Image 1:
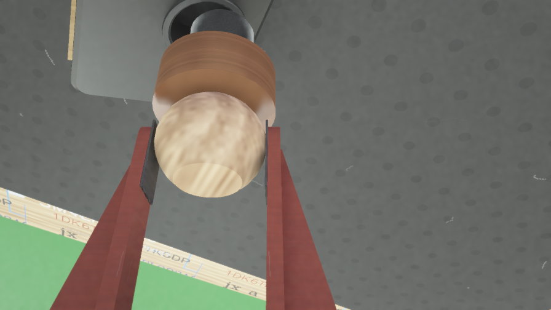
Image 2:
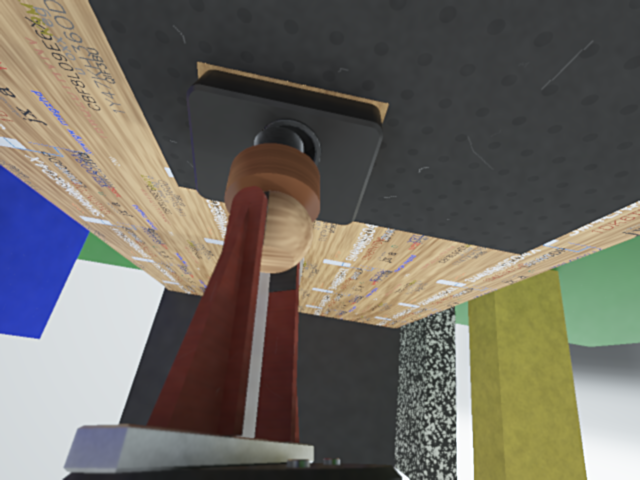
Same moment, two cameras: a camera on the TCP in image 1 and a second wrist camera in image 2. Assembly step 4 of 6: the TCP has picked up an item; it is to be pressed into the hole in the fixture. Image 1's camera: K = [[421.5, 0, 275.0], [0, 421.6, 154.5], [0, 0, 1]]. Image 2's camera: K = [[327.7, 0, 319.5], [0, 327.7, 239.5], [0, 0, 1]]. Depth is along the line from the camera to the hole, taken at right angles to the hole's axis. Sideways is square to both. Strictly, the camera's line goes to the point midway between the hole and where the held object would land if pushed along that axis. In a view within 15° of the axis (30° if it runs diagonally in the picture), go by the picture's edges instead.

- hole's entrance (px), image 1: (206, 33)
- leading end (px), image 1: (222, 34)
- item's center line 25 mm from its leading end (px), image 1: (217, 82)
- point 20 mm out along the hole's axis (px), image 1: (213, 68)
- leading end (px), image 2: (279, 146)
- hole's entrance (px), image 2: (288, 151)
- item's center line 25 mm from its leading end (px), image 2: (275, 183)
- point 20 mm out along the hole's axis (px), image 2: (282, 172)
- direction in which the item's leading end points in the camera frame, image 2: [0.00, -0.83, 0.55]
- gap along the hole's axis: 4.8 mm
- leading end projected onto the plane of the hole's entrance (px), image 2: (280, 141)
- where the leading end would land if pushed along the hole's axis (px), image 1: (220, 26)
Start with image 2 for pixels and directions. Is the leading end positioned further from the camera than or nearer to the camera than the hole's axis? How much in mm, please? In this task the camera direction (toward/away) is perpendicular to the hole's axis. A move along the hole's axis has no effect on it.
nearer, 3.7 mm
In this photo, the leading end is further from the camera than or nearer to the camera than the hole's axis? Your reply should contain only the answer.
nearer
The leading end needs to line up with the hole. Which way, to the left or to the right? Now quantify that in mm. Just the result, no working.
right, 5.4 mm
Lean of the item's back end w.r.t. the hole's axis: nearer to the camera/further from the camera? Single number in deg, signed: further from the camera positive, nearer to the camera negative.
10
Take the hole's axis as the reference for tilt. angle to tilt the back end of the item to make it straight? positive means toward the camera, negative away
+10°
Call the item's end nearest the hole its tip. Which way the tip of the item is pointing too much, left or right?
It points too much to the left.
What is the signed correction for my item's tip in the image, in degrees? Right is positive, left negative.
8°
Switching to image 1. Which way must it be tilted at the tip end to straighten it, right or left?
left
